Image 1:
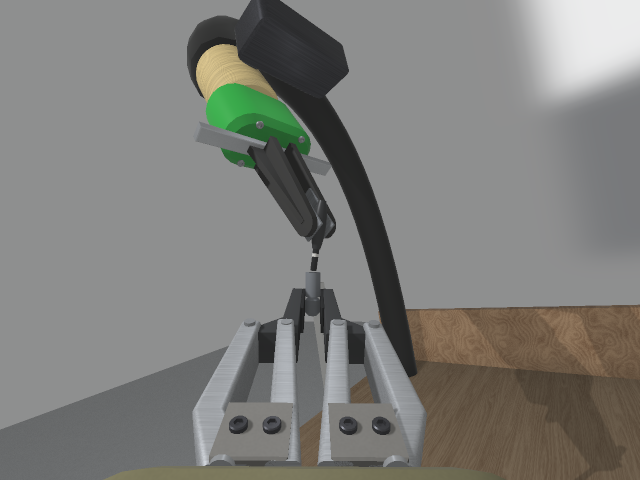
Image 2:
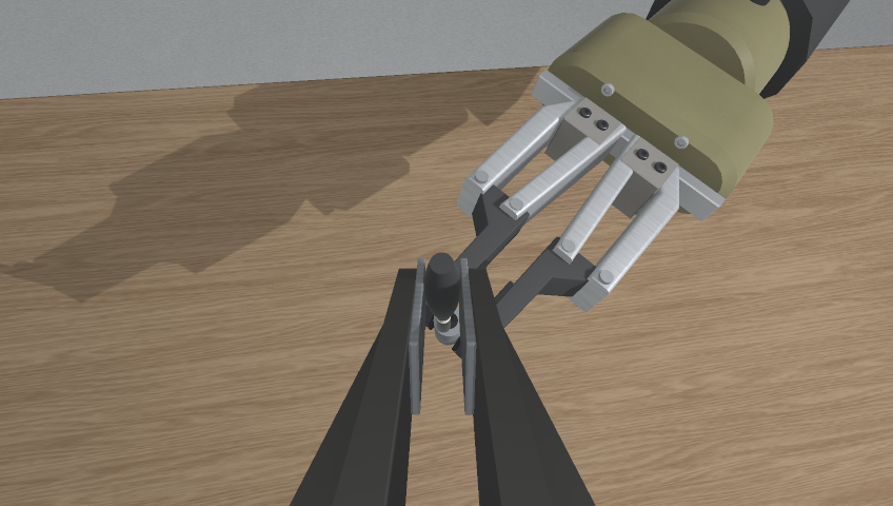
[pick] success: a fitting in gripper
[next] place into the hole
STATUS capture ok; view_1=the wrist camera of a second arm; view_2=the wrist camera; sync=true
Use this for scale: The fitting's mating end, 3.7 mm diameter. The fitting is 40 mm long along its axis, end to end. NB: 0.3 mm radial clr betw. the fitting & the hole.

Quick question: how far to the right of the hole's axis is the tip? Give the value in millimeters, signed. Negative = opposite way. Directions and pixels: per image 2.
-2
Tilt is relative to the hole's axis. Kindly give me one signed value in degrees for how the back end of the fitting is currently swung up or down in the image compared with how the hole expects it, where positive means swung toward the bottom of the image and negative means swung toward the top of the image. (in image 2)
-9°
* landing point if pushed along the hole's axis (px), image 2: (443, 326)
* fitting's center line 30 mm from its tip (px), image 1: (320, 218)
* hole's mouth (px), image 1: (313, 272)
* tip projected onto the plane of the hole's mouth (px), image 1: (313, 272)
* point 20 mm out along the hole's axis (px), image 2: (450, 306)
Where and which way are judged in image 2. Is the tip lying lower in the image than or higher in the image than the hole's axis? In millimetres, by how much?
lower, 2 mm
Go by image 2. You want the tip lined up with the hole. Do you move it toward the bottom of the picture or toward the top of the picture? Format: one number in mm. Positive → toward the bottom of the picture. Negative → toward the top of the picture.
-2
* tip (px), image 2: (443, 326)
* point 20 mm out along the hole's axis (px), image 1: (313, 236)
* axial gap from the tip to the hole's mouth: 1 mm
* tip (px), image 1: (313, 270)
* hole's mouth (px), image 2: (449, 320)
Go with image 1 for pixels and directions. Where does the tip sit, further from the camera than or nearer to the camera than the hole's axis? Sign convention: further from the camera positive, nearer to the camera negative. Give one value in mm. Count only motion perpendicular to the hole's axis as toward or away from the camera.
2
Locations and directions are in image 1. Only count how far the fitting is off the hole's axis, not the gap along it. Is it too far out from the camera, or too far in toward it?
Too far out from the camera, 2 mm.
